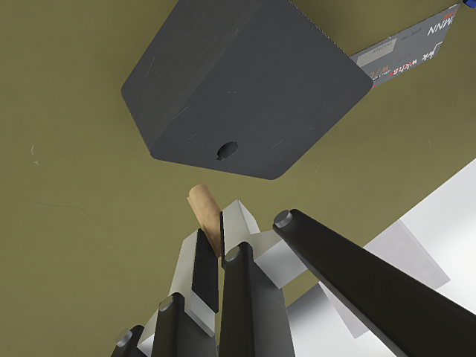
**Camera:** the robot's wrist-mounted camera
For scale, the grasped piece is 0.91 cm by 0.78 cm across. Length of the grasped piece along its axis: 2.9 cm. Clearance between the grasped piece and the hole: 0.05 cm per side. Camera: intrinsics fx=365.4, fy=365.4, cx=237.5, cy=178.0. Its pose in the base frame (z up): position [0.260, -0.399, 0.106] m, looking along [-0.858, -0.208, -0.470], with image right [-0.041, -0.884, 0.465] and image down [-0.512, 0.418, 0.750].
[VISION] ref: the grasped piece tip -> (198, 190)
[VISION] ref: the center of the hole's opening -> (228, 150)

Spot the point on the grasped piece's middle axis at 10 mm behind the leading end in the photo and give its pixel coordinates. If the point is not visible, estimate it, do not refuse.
(208, 209)
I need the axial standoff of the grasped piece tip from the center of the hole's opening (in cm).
0.46 cm
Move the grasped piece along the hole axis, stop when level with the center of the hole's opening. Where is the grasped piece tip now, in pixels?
(193, 181)
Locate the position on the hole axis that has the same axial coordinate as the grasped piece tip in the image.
(233, 159)
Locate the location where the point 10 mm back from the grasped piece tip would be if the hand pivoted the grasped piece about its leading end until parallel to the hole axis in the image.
(209, 210)
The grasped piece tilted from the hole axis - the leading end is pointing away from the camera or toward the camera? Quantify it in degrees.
away, 6°
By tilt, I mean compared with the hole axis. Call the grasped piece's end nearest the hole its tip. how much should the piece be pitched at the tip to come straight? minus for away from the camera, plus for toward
+6°
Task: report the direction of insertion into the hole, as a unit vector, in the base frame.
[0.00, 0.00, -1.00]
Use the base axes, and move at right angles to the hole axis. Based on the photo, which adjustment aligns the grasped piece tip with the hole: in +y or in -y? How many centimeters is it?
-y, 1.62 cm
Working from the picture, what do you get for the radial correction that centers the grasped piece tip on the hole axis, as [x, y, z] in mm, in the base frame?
[10.3, -16.2, 0.0]
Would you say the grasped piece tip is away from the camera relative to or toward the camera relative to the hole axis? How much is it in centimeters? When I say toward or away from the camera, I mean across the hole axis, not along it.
away, 0.72 cm
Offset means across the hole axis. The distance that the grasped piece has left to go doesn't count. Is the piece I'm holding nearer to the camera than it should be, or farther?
It's farther than it should be.
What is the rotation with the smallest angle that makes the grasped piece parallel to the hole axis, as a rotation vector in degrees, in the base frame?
[1, -6, 0]
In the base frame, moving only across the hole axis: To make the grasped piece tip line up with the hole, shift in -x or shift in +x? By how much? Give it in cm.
+x, 1.03 cm
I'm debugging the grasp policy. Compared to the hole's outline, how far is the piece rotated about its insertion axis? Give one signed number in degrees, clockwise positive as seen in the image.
18°
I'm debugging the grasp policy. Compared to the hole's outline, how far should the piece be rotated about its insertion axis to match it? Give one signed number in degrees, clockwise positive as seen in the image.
-18°
